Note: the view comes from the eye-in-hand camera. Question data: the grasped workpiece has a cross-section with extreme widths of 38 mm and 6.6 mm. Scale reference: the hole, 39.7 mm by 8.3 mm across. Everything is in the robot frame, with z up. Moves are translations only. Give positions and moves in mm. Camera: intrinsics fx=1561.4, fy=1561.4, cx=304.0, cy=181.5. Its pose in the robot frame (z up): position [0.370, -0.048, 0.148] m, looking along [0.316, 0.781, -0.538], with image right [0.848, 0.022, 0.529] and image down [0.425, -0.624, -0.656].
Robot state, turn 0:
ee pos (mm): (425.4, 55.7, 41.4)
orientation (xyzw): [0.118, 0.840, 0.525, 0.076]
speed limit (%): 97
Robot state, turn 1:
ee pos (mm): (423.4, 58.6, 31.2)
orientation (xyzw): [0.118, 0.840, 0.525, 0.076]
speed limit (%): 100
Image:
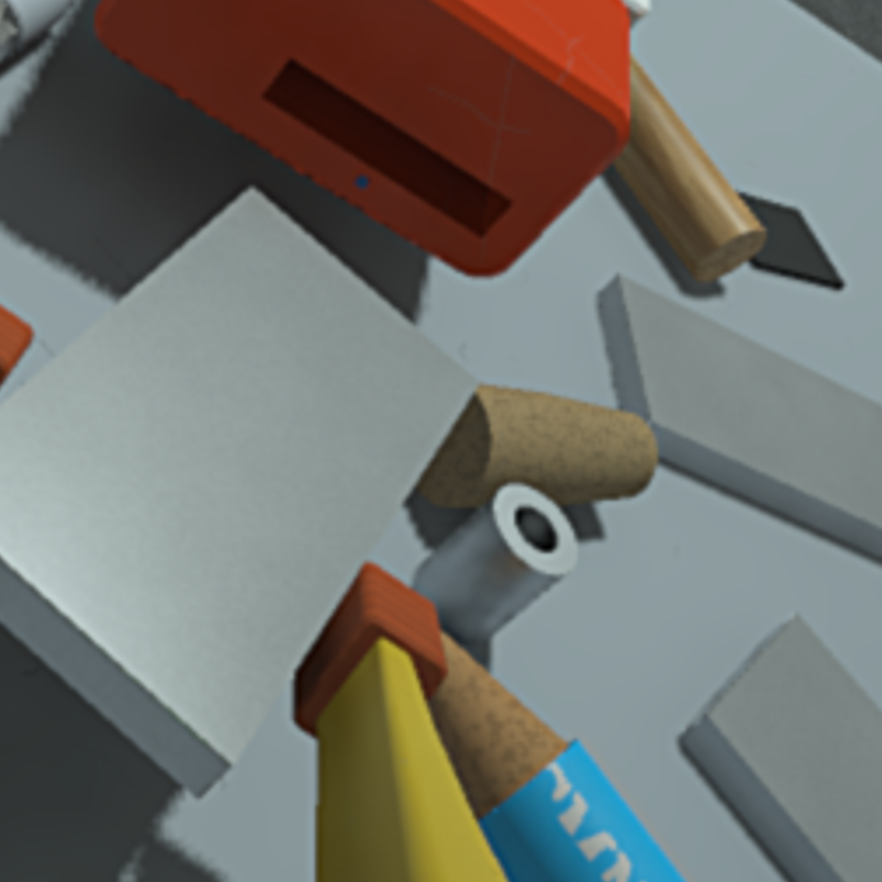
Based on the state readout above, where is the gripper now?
(423.4, 58.6, 31.2)
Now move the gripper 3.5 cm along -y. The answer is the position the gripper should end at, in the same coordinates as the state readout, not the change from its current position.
(423.4, 23.6, 31.2)
